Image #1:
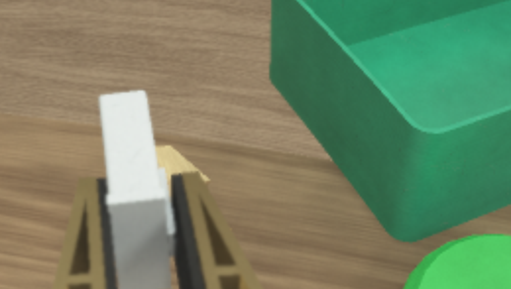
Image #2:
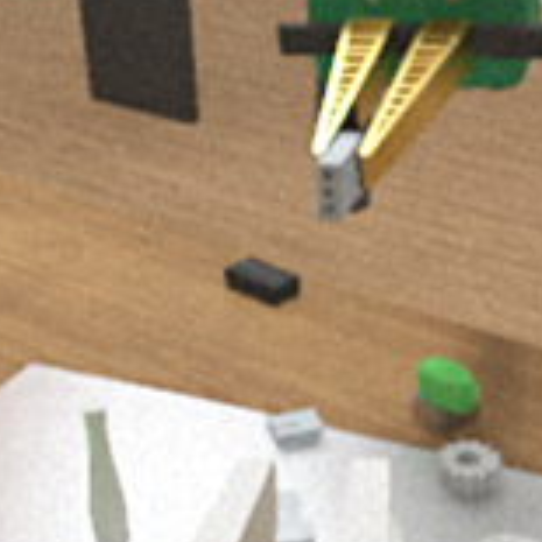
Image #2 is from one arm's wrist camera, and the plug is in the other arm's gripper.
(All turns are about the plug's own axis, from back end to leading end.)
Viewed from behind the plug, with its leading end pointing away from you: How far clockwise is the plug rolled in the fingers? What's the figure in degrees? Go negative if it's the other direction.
-4
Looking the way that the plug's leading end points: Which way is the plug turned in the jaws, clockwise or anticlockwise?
anticlockwise
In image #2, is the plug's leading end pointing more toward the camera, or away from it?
toward
